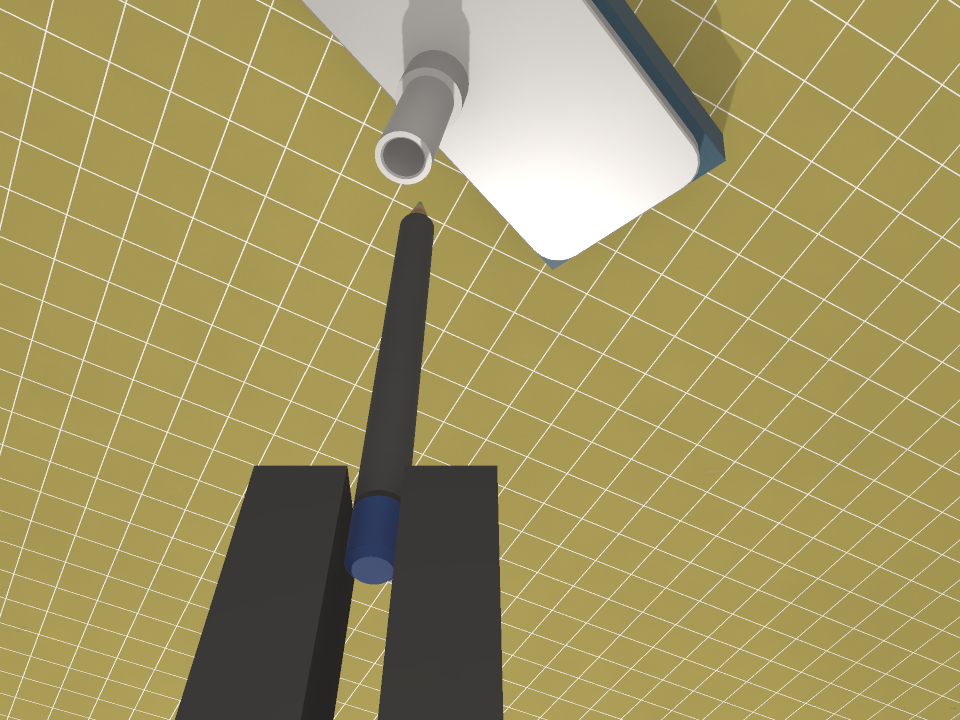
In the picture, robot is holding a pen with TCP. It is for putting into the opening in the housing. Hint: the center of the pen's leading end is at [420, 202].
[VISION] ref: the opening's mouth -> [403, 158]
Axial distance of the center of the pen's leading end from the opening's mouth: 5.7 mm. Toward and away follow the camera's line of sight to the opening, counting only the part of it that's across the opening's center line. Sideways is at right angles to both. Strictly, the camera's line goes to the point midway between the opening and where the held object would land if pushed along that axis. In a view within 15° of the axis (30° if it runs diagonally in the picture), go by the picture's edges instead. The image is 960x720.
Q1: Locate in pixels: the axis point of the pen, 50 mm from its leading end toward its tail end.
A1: [403, 330]
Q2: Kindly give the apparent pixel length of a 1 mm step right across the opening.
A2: 4.6
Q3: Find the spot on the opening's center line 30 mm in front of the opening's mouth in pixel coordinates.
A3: [371, 230]
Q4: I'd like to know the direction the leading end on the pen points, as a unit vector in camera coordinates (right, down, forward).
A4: [0.00, -0.59, 0.81]
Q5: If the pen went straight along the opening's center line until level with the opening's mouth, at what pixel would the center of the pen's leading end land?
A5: [425, 189]
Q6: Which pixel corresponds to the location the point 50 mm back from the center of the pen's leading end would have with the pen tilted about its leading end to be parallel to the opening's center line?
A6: [366, 346]
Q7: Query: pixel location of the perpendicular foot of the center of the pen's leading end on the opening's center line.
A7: [397, 170]
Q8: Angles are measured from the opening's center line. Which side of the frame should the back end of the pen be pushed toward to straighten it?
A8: Left
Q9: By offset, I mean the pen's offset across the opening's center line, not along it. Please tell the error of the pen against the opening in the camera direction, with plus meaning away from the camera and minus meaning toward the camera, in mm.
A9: +5.1 mm
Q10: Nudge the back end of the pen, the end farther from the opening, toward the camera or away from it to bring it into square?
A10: Away from it
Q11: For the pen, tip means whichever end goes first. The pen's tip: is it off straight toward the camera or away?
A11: Away, by 7°.
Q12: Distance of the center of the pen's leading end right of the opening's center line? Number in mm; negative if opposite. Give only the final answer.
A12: 7.1
